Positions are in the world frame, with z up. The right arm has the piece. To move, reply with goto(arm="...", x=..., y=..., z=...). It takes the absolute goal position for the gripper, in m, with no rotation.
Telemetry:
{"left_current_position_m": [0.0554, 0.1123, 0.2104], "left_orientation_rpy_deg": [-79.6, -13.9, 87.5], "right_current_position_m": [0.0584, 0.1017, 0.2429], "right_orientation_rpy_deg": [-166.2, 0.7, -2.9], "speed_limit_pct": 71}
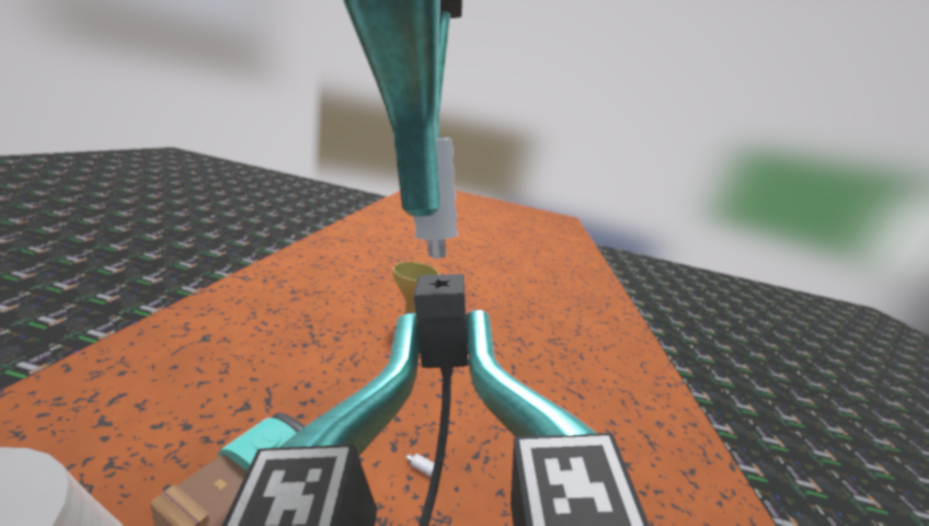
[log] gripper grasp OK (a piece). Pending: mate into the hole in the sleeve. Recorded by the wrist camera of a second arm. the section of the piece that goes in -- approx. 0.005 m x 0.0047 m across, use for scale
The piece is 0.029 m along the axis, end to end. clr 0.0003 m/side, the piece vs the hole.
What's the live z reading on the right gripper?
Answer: 0.2429
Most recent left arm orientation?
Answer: [-79.6, -13.9, 87.5]
